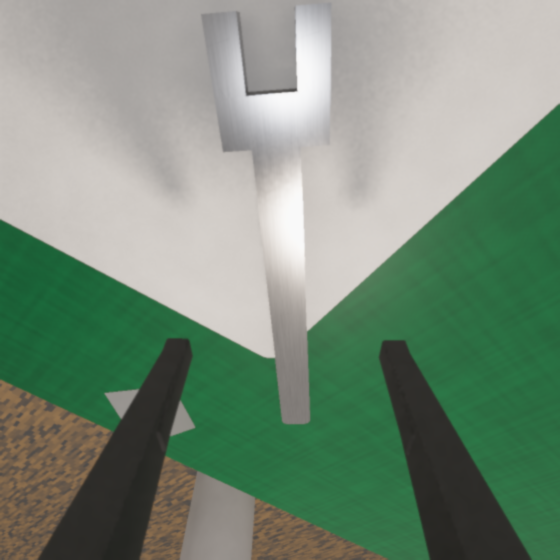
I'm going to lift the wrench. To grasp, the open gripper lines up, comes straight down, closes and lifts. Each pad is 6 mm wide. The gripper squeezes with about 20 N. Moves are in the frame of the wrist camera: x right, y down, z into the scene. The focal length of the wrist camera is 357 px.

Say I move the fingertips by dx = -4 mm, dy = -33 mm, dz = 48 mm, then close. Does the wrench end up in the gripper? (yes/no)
yes
